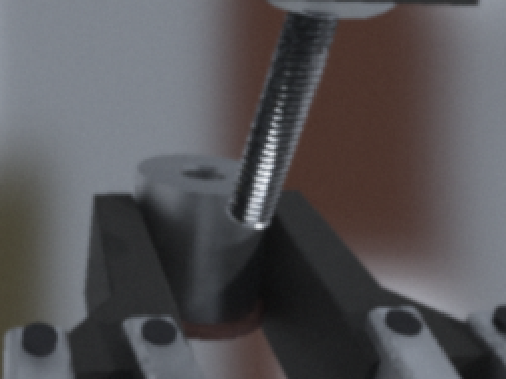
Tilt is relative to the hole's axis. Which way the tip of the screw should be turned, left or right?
It should be turned to the right.

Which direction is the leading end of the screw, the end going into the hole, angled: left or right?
left

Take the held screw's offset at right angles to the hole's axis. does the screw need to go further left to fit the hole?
yes

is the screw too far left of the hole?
no

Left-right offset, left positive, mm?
-6.9 mm

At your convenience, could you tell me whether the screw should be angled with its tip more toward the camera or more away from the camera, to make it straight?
Toward

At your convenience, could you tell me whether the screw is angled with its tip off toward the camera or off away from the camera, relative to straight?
Away

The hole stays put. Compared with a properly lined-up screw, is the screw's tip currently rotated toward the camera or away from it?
The tip is rotated 13° away from the camera.

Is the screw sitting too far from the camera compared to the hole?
No

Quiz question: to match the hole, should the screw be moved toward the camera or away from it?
Away from it

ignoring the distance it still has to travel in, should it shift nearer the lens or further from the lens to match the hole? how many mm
further from the lens, 26.3 mm
